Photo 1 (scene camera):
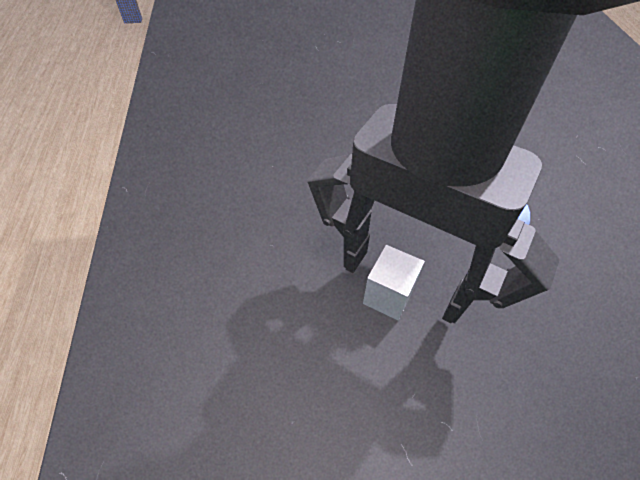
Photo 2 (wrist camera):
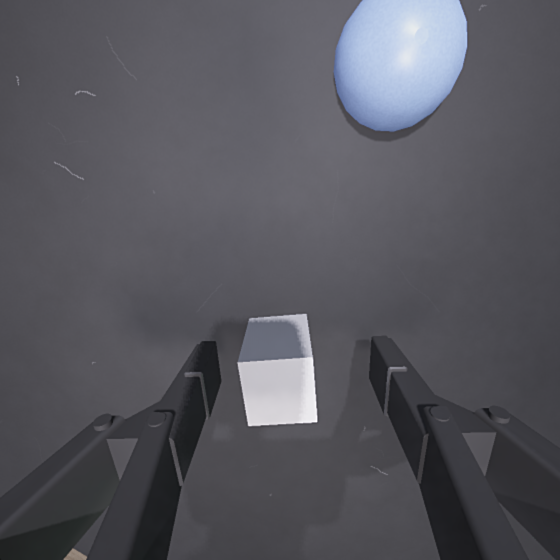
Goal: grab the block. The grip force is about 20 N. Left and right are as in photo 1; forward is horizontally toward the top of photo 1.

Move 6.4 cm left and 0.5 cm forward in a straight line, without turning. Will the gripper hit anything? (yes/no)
yes
